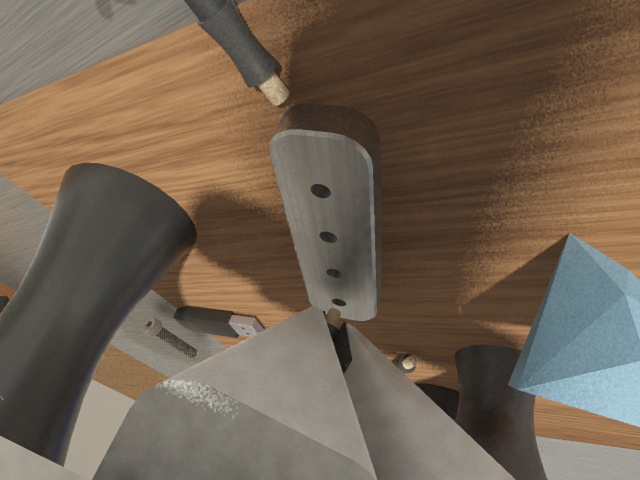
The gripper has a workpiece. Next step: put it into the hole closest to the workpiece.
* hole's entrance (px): (338, 302)
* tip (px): (335, 311)
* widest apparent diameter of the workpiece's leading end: 13 px
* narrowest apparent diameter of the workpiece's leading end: 5 px
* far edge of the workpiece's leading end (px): (334, 313)
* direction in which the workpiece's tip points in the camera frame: [0.34, -0.78, 0.52]
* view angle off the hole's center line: 64 degrees
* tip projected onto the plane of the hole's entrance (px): (337, 304)

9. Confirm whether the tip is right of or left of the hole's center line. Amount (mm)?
left, 0.4 mm

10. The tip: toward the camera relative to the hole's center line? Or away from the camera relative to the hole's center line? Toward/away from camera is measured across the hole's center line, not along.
away
